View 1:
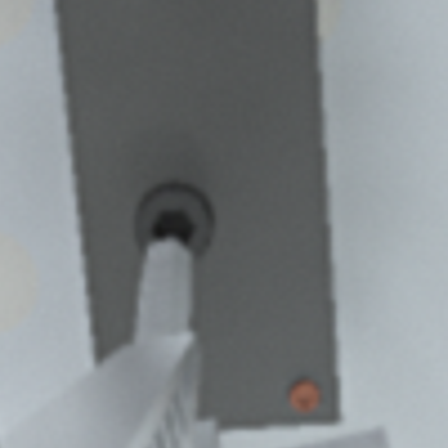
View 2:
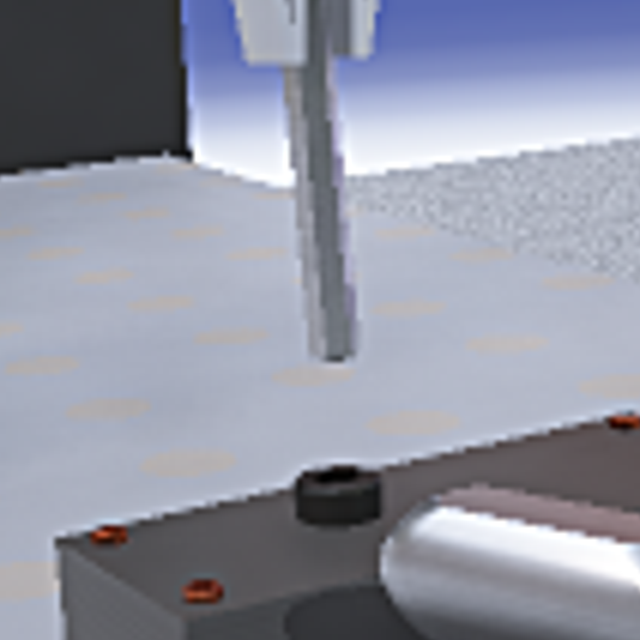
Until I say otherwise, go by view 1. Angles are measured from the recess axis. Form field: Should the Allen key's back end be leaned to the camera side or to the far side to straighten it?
The back end should be leaned 3° to the camera side.
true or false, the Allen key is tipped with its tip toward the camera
true
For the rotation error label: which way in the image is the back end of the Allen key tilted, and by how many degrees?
Right, 3°
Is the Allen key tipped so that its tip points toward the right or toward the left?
Its tip points toward the left.
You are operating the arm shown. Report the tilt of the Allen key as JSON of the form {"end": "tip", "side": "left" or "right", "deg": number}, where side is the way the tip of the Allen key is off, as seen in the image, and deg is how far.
{"end": "tip", "side": "left", "deg": 3}
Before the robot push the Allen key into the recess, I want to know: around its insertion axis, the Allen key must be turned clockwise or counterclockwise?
Clockwise
